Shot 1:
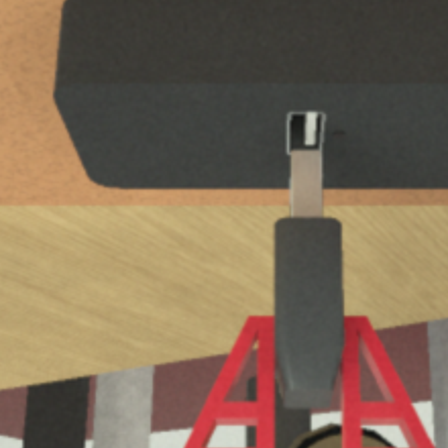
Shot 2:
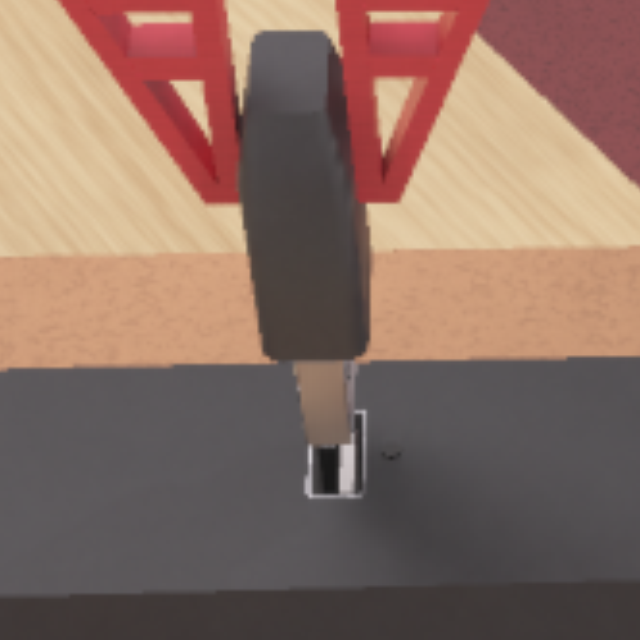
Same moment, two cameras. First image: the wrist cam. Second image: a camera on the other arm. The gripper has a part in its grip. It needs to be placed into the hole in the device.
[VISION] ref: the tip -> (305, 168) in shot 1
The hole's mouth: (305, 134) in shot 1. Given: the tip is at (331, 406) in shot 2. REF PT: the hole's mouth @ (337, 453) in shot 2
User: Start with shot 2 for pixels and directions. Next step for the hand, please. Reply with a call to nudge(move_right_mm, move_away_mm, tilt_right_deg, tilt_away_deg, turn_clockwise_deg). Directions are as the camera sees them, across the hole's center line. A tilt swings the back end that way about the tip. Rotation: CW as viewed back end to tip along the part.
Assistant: nudge(0.0, 0.1, 0, 0, 0)
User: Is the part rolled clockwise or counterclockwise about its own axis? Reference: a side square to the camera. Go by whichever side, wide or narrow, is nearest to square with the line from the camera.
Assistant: Clockwise
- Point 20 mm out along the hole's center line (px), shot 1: (306, 252)
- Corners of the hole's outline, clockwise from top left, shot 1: (289, 113), (322, 113), (319, 153), (288, 153)
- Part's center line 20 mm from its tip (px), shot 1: (306, 290)
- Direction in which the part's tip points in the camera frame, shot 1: [0.00, -0.94, 0.33]
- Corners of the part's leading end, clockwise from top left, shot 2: (309, 366), (356, 366), (353, 446), (305, 447)
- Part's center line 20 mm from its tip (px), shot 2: (309, 231)
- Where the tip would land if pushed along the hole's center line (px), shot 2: (337, 454)
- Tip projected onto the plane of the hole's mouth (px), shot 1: (305, 134)
